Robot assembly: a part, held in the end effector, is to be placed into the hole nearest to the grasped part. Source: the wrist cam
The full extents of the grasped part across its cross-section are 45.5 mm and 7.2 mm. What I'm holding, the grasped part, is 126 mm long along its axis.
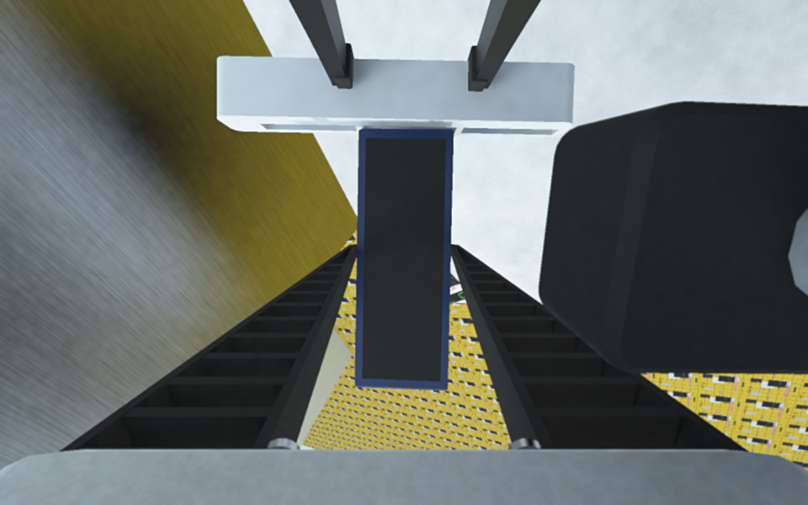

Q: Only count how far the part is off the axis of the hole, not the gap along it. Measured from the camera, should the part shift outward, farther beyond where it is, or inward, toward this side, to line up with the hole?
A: Outward
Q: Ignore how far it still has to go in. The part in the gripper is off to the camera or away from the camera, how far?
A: To the camera, 8 mm.
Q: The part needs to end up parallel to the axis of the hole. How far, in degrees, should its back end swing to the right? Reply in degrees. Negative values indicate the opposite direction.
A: 0
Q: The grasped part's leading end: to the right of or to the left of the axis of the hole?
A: Left
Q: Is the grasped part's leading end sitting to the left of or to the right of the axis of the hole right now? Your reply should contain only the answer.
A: Left
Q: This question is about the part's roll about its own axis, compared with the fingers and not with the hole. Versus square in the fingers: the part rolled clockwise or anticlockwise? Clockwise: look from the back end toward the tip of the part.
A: Anticlockwise
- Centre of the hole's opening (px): (409, 129)
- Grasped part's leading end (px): (406, 130)
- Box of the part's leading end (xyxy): [361, 128, 451, 131]
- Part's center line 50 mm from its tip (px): (404, 233)
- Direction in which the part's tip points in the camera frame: [0.02, -1.00, -0.03]
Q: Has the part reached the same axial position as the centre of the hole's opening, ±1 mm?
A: No
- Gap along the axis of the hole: 3 mm
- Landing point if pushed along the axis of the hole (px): (406, 124)
